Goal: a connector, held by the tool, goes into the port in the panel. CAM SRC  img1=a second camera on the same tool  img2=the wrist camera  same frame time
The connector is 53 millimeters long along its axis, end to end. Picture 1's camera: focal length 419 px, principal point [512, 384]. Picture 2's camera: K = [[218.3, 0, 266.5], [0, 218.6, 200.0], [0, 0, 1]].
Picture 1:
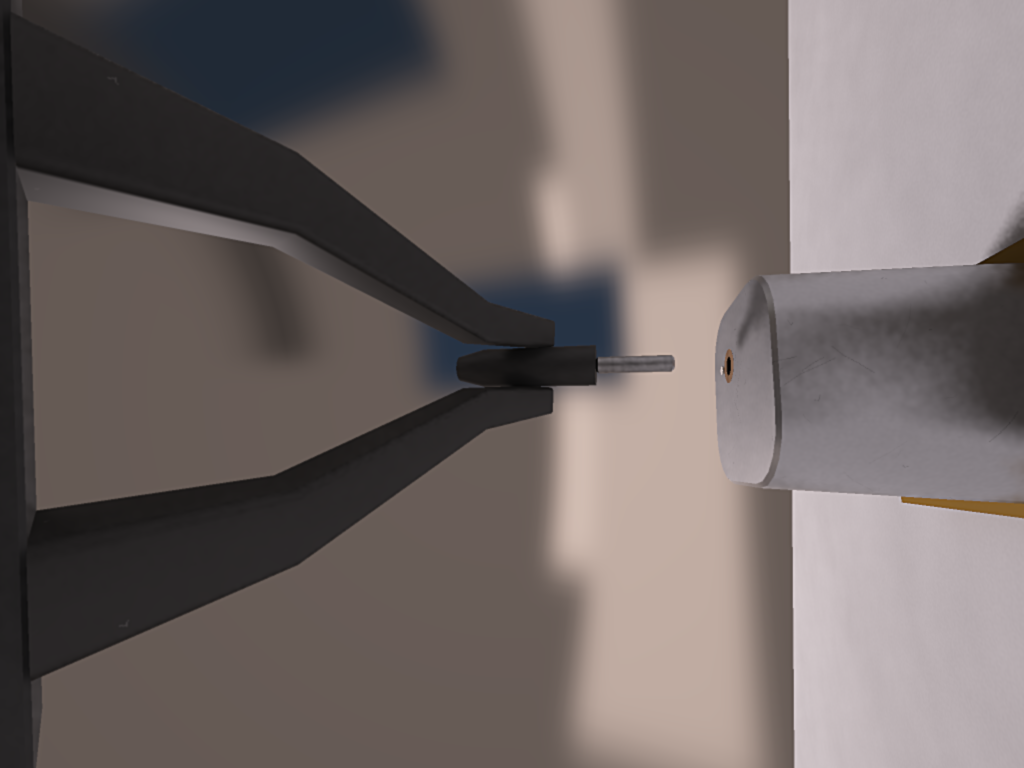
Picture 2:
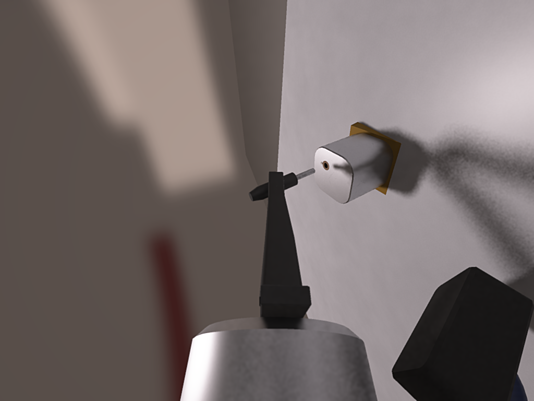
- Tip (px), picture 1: [674, 363]
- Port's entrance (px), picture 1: [728, 366]
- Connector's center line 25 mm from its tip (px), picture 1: [567, 366]
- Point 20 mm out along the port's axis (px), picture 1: [637, 366]
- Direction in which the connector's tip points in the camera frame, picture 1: [0.97, -0.02, -0.25]
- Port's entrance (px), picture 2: [325, 165]
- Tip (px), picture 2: [314, 170]
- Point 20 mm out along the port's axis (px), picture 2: [304, 174]
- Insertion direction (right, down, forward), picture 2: [0.87, -0.37, 0.32]
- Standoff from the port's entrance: 12 mm
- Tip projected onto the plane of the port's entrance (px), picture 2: [326, 165]
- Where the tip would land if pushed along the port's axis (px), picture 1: [729, 362]
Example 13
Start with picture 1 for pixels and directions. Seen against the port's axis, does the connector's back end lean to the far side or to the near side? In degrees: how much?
0°
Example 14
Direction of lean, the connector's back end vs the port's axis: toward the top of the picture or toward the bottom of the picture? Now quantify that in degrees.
1° down
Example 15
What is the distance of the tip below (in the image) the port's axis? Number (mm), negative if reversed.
-1
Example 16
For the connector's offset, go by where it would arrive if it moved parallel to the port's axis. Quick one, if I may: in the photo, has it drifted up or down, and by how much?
Up, 1 mm
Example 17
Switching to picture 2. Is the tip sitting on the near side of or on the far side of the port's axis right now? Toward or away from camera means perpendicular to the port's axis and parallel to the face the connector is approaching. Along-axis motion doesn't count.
Near side
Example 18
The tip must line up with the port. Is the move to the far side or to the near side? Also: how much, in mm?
1 mm to the far side
